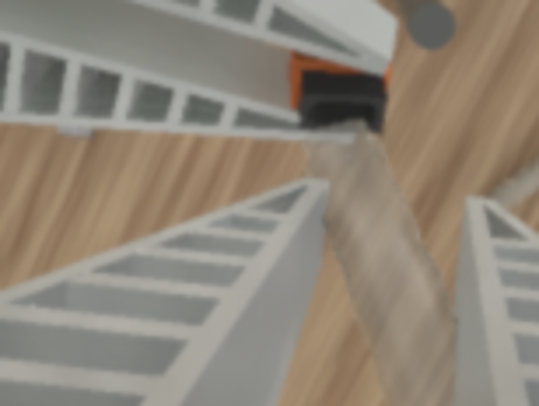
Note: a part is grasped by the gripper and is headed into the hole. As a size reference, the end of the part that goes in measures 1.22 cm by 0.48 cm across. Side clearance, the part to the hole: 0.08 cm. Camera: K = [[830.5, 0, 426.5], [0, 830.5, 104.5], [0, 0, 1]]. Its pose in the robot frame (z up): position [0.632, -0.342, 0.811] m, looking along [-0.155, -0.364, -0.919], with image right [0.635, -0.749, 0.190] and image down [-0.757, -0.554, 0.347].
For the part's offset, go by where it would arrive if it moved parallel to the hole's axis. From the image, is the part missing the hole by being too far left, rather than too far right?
Yes

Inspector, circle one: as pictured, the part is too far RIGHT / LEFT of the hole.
Left

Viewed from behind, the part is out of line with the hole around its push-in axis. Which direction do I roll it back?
Clockwise

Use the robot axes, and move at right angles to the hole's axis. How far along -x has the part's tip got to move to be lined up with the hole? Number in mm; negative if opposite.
+1.1

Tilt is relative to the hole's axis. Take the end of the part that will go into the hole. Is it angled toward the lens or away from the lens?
Toward the lens

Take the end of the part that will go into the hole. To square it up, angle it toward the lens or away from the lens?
Away from the lens

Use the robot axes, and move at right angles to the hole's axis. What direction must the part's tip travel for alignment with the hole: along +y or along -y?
-y

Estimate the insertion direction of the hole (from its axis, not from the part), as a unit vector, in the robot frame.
[0.27, 0.18, -0.95]

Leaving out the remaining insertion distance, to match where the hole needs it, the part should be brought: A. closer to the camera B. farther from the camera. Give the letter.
B

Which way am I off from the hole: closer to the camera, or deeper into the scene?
Closer to the camera.

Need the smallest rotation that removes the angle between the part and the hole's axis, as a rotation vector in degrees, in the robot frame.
[-12, -4, -4]

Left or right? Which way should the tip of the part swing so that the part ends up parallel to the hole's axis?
right

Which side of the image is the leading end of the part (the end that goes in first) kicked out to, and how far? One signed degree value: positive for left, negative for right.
12°

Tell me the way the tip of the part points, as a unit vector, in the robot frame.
[0.18, 0.39, -0.90]

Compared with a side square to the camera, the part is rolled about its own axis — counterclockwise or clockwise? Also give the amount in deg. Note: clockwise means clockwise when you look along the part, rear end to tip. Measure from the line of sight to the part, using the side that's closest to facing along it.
clockwise, 10 deg
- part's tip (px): (334, 133)
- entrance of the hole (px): (343, 114)
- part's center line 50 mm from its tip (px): (428, 371)
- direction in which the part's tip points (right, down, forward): [-0.35, -0.67, 0.66]
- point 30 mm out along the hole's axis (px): (355, 227)
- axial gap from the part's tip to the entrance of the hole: 9.6 mm
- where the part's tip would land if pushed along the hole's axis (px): (331, 101)
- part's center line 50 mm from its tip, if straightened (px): (354, 368)
